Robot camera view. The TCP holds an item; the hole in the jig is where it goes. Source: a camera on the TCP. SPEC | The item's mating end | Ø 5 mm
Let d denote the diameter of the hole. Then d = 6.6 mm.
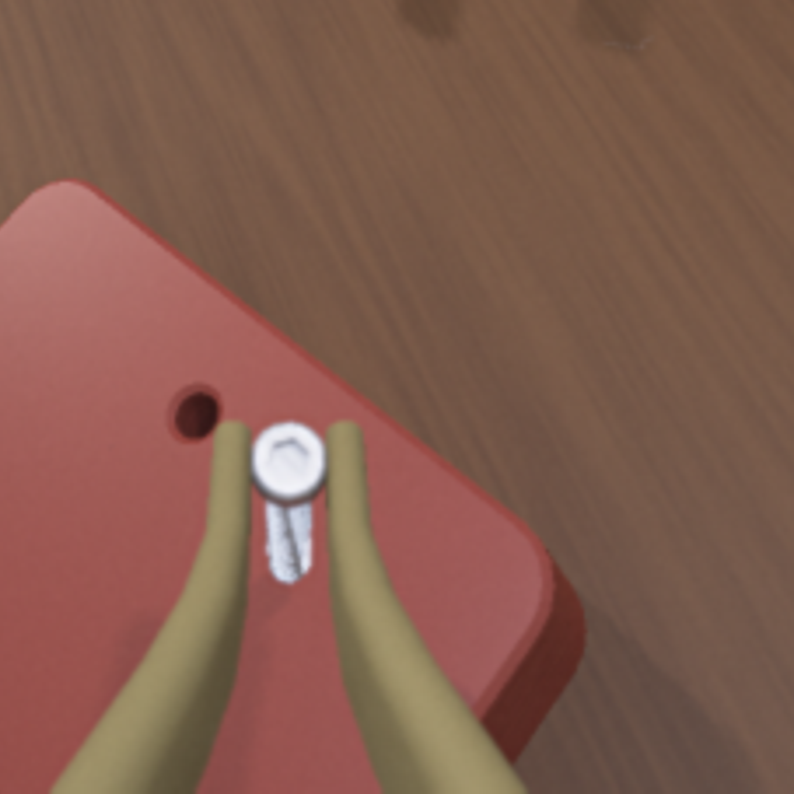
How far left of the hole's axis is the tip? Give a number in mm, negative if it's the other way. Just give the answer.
-16

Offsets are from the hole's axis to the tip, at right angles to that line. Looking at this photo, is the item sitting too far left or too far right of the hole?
It's sitting too far right.

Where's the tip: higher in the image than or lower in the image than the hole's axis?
Lower

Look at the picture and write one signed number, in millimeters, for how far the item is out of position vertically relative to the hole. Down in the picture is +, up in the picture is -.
+23 mm

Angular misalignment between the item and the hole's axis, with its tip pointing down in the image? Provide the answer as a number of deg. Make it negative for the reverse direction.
0.1

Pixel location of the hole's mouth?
[194, 413]

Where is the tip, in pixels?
[289, 562]

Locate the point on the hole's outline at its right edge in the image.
[216, 410]

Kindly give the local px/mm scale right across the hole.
6.8

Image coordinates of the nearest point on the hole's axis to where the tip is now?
[172, 393]

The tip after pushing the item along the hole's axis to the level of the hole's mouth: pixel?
[309, 578]
